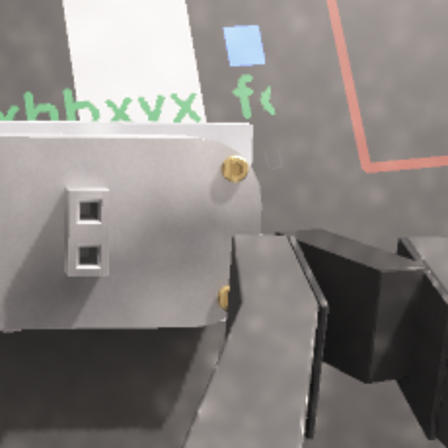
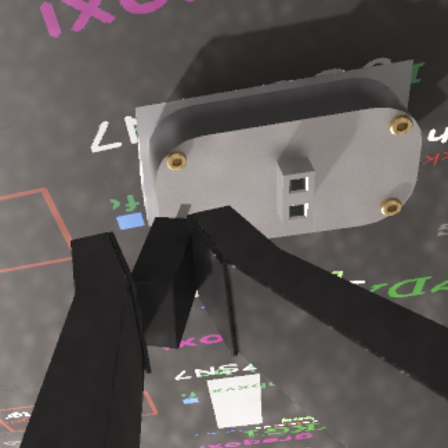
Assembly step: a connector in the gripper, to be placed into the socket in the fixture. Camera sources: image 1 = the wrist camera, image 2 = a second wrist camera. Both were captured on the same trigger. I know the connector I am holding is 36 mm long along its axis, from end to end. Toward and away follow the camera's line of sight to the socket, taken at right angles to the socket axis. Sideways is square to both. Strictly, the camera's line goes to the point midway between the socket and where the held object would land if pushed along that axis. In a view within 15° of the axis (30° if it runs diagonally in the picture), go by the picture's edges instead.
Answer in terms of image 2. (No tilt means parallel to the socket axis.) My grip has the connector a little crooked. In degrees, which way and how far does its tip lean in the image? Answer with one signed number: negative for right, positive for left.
-17.3°
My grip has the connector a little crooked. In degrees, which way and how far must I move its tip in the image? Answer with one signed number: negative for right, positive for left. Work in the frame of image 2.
17.3°
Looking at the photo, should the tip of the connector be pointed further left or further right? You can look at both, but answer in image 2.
It should be pointed further left.
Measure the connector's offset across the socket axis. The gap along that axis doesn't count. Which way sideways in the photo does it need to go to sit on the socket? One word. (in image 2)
right
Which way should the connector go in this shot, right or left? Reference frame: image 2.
It should go right.
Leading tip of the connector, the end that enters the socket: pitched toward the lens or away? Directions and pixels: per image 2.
Away
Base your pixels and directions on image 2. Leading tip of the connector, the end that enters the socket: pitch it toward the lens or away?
Toward the lens
